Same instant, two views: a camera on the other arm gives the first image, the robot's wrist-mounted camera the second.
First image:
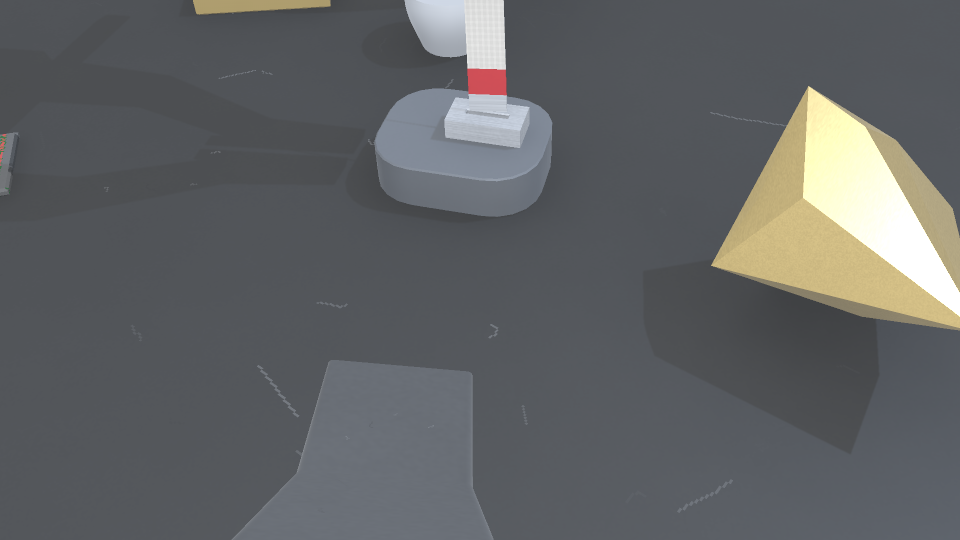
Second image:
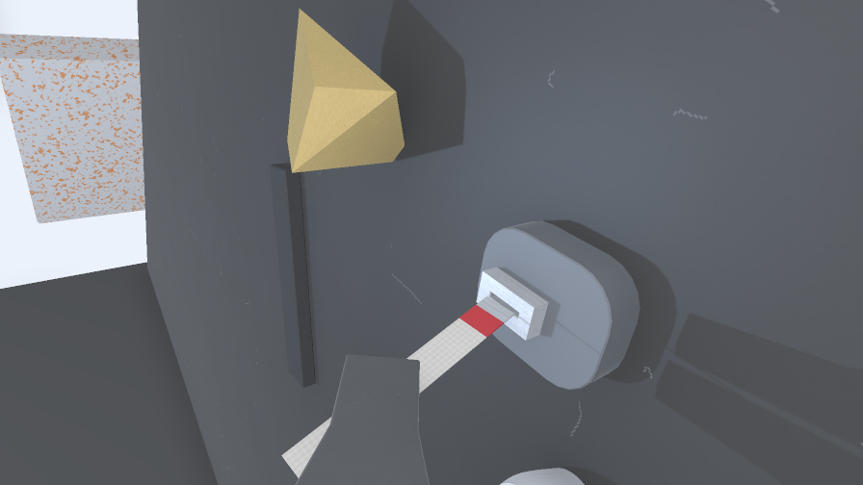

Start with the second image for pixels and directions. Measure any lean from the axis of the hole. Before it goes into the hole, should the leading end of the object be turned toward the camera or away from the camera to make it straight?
away
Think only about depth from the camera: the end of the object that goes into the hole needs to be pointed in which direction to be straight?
Away from the camera
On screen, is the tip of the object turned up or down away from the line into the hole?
up
